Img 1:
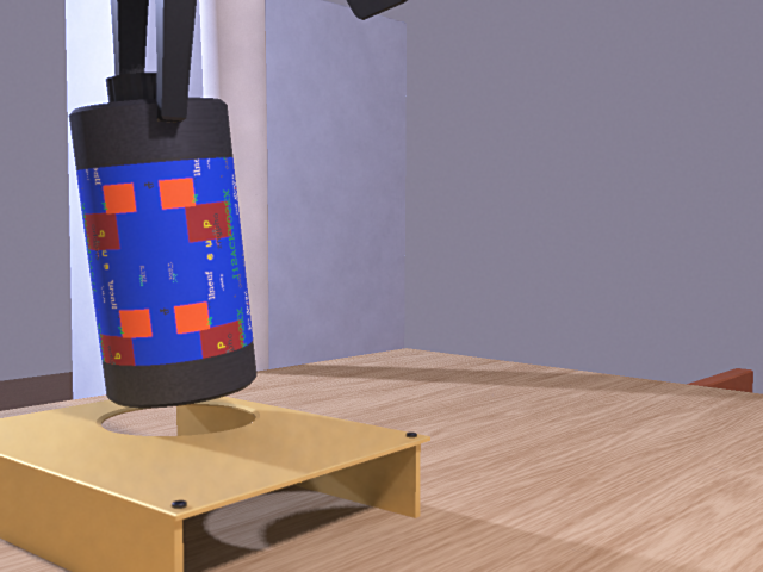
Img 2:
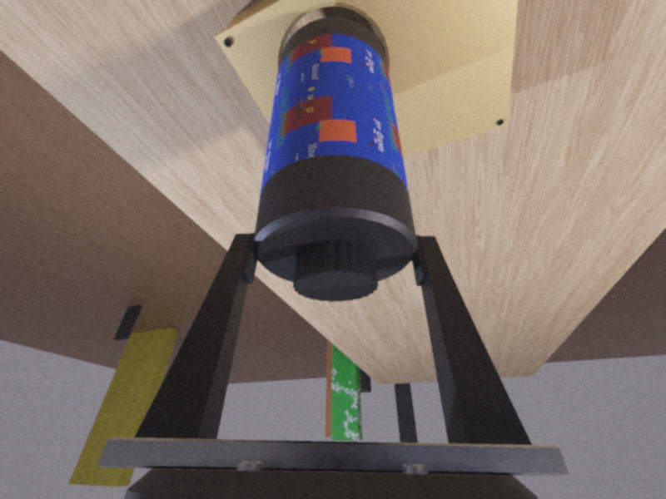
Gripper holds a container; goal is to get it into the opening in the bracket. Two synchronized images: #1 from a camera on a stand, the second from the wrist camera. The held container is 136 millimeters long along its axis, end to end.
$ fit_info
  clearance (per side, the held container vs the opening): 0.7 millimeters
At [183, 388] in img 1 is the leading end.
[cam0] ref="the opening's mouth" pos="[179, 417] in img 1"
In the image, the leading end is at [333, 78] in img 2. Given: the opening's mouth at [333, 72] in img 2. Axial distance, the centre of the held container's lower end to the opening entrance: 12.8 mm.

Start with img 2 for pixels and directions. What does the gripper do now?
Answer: Swing the container's tail end 7° closer to the camera, pivoting on its leading end. Shift the container 1.9 mm farther from the camera. Then slide it straight in.
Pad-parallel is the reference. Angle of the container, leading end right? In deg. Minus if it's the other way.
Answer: -1
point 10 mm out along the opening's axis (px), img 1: [179, 394]
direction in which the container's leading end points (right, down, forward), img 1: [0.09, 0.99, 0.14]
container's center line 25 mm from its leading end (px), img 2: [333, 104]
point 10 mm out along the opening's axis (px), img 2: [333, 79]
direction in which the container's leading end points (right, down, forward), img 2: [-0.01, -0.88, 0.48]
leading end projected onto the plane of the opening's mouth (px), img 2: [333, 68]
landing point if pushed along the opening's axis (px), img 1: [183, 416]
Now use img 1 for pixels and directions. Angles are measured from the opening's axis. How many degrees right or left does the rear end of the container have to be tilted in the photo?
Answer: 6° right.
